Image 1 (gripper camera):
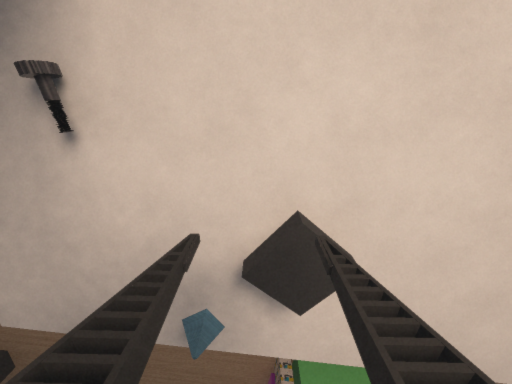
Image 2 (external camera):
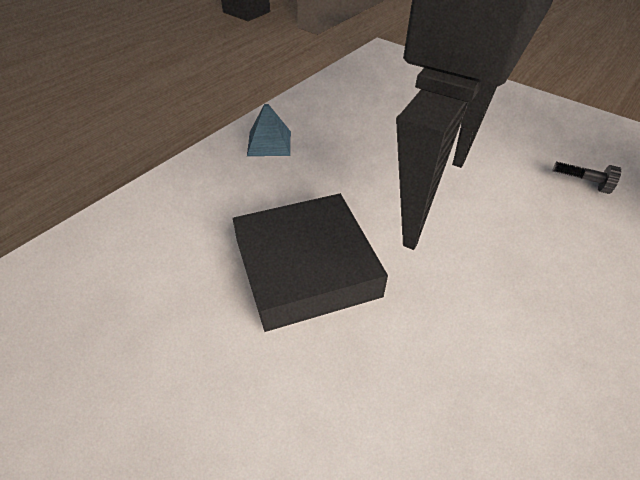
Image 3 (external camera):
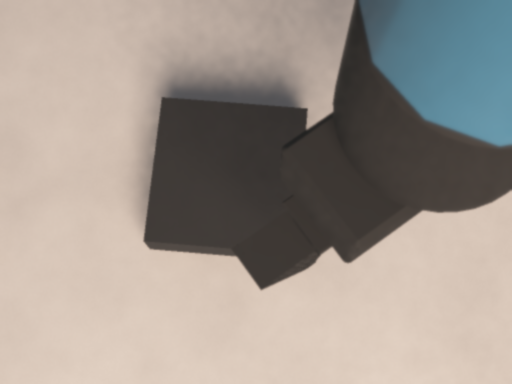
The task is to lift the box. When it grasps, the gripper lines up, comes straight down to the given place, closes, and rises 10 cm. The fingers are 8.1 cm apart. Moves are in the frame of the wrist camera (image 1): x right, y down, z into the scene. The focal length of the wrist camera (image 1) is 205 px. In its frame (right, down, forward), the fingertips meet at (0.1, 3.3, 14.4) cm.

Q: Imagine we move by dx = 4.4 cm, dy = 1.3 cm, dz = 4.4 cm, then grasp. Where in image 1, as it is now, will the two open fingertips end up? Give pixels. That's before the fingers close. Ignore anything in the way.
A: (261, 240) and (349, 242)

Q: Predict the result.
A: The fingers miss it, and close on air.
